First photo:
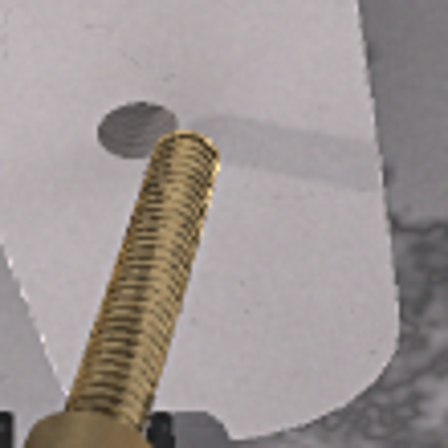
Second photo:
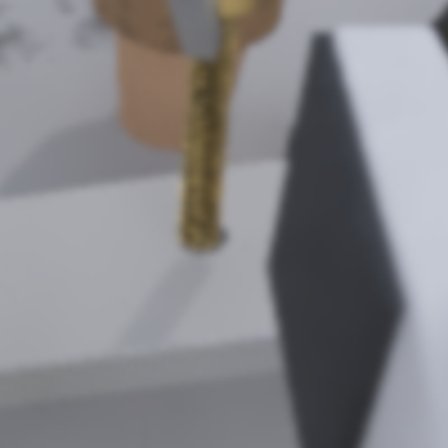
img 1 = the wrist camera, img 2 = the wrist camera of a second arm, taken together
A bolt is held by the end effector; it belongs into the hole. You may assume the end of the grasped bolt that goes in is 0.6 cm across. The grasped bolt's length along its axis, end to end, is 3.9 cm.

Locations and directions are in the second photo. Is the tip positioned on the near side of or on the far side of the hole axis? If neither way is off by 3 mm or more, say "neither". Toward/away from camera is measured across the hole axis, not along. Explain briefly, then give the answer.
The second photo: tip at [197, 240], hole at [203, 237]
The first photo: tip at [187, 155], hole at [138, 131]
Let g be the gap along the axis, d the offset away from the second photo's camera, and s the offset to the right in the second photo
s ≈ -0.8 mm
In the second photo it looks -0.3 mm out along the axis: 0.75 g + 0.66 d = -0.3
In the first photo it looks 3.9 mm across the axis (right is positive): -0.99 d - 0.13 s = 3.9
Solving: g = 3.0 mm, d = -3.8 mm
=> Near side

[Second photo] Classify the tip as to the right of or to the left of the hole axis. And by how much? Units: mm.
Left, 0.8 mm

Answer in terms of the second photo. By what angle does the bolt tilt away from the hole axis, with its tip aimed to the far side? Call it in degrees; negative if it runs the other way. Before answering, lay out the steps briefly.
If it were straight, the bolt would be seen about 49° from end-on
It's seen about 63° from end-on
Its back end leans 63 - 49 = 14° to the far side, so its tip points to the near side
=> -14

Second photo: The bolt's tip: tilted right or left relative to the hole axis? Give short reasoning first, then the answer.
Tip at [197, 240]
20 mm back along its center line: [208, 105]
If it were straight, that would be at [180, 124]
The difference has a component of 30.7 px right
At about 7.68 px/mm, that's 30.7 / 7.68 = 4.0 mm
Its back end leans asin(4.0 / 20) = 12° that way, so its tip points left
=> Left

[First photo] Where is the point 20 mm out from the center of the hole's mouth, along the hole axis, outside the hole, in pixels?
[153, 318]

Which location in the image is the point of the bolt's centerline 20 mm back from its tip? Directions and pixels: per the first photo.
[137, 317]

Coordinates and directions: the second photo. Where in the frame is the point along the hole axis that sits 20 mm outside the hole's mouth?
[186, 124]

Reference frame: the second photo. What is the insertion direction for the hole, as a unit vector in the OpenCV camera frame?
[0.19, 0.81, 0.55]

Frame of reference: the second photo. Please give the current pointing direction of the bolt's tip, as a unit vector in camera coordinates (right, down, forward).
[-0.02, 0.93, 0.35]

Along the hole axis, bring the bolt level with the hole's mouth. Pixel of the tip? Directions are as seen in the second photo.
[200, 256]

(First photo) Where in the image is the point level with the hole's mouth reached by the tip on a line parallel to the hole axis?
[184, 129]

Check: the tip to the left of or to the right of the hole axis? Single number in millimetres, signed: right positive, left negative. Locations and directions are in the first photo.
3.9
